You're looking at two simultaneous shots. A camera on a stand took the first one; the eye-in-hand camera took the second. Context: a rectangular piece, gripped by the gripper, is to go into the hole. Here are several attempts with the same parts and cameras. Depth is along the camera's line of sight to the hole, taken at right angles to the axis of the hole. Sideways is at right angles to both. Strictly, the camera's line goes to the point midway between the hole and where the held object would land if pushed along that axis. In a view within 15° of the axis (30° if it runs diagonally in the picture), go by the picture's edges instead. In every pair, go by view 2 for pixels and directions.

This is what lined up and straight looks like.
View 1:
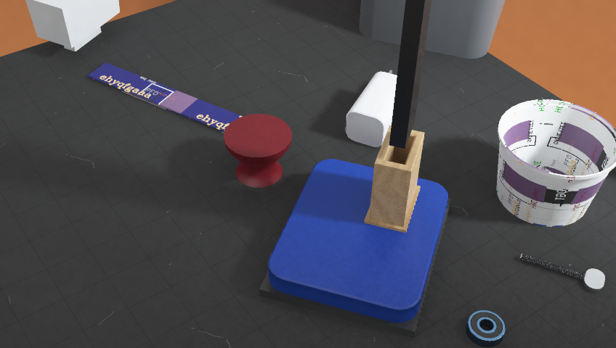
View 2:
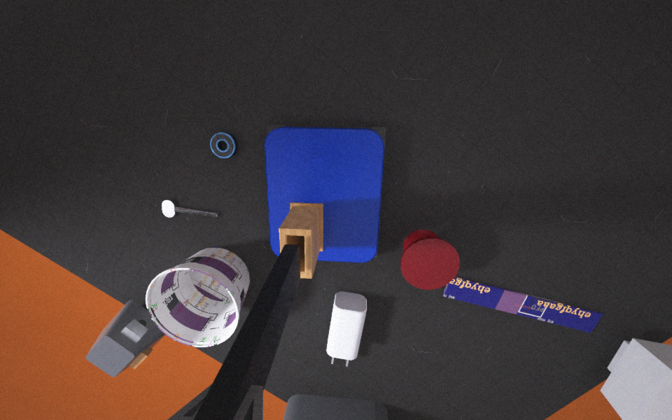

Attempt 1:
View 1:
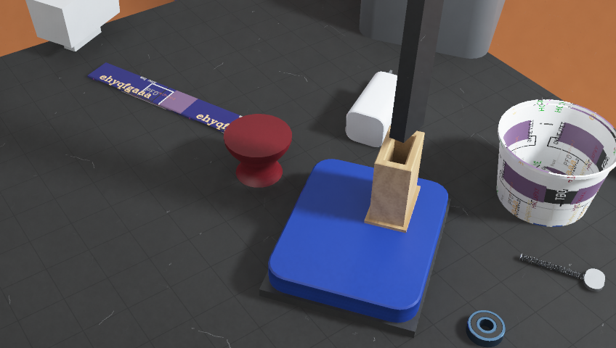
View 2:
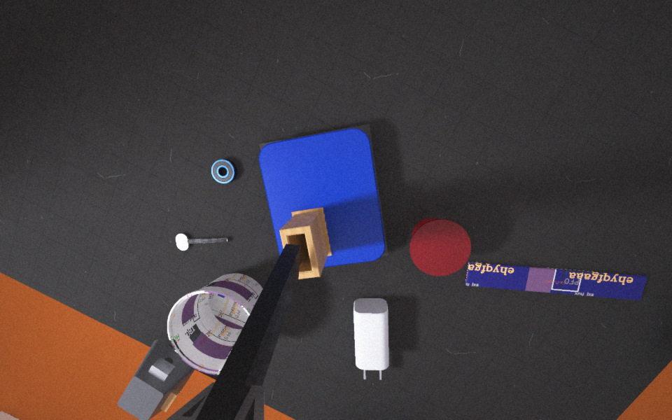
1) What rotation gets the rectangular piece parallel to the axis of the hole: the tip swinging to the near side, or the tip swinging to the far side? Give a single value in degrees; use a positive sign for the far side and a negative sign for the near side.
5
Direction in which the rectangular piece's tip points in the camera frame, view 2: [0.07, -0.33, 0.94]

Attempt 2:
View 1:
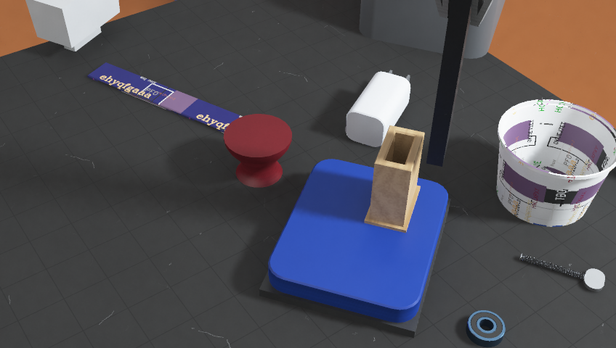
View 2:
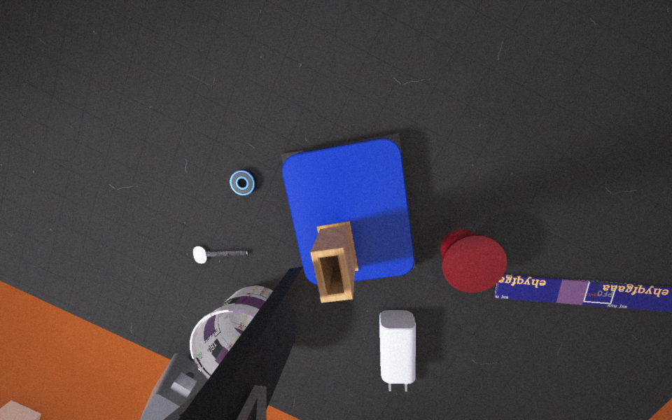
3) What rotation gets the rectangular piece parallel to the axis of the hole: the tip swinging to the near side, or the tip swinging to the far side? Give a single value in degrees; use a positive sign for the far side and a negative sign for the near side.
-5
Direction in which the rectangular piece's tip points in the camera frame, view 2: [0.11, -0.16, 0.98]
